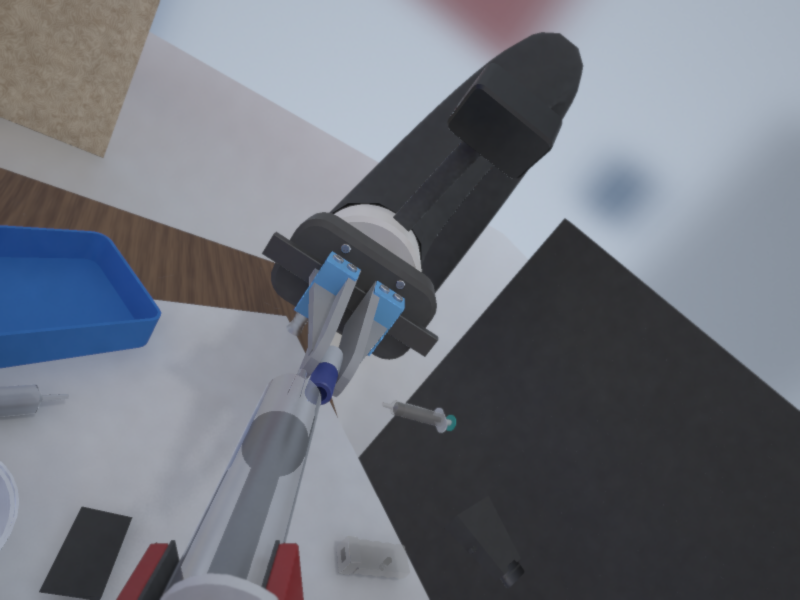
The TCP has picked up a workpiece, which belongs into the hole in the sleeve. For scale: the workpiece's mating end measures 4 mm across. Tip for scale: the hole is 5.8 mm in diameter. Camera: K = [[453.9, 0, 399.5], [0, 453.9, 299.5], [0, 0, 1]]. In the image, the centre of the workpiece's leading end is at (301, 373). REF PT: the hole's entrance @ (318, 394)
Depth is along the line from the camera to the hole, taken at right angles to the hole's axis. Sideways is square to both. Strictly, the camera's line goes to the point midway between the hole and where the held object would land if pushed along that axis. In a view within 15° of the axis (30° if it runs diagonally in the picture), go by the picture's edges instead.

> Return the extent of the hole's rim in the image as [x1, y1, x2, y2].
[309, 386, 326, 401]
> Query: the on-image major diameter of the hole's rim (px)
18 px
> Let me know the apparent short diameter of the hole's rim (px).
15 px
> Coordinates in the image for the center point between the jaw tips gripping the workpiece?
(230, 570)
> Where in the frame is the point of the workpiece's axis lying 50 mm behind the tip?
(262, 479)
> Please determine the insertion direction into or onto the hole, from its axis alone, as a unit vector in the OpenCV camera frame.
[0.01, -0.33, 0.94]
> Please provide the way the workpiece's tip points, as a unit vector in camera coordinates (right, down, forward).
[-0.03, -0.32, 0.95]
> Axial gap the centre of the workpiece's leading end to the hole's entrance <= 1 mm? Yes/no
yes
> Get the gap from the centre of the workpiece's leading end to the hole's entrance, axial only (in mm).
0.2 mm
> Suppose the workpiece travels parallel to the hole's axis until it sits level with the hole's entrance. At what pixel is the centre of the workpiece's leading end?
(302, 372)
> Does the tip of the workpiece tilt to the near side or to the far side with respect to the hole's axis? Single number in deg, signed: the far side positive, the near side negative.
2
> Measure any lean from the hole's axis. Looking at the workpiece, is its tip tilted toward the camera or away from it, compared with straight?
away
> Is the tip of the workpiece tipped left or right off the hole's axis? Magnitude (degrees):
left, 2 degrees
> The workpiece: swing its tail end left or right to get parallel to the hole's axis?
left
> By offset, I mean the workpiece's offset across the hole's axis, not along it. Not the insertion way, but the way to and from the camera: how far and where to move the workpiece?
5.4 mm farther from the camera
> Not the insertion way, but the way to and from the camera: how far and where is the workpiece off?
5.4 mm too close to the camera
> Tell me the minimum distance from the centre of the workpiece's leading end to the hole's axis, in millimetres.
9.2 mm
